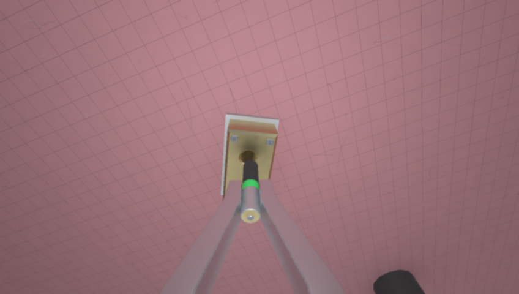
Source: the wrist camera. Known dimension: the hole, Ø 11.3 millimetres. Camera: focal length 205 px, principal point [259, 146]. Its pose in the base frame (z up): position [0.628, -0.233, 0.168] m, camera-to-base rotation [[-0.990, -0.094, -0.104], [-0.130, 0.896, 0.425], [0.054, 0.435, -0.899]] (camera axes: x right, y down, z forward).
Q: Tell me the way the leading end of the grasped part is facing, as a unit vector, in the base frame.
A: [-0.01, -0.10, -1.00]

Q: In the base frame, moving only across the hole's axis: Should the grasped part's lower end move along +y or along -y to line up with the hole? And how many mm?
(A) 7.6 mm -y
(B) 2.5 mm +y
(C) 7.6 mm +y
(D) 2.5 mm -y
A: D

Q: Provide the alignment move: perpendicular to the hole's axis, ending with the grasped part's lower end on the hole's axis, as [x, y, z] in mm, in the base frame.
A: [2.1, -2.5, 0.0]

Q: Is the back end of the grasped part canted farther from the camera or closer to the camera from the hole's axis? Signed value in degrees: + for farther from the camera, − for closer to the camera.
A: 5

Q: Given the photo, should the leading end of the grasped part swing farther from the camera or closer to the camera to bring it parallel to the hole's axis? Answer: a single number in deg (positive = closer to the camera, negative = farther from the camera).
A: -5

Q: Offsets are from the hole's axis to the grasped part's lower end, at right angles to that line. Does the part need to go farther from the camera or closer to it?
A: Closer to the camera, by 2.7 mm.

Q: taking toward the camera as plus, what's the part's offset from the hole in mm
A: -2.7 mm
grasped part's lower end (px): [250, 166]
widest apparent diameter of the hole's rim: 16 px
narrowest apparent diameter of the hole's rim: 14 px
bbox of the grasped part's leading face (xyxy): [243, 160, 257, 171]
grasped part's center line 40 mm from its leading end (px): [250, 210]
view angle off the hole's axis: 29 degrees
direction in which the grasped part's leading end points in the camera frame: [-0.03, -0.52, 0.85]
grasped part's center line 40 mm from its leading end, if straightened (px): [251, 205]
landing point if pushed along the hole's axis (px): [250, 161]
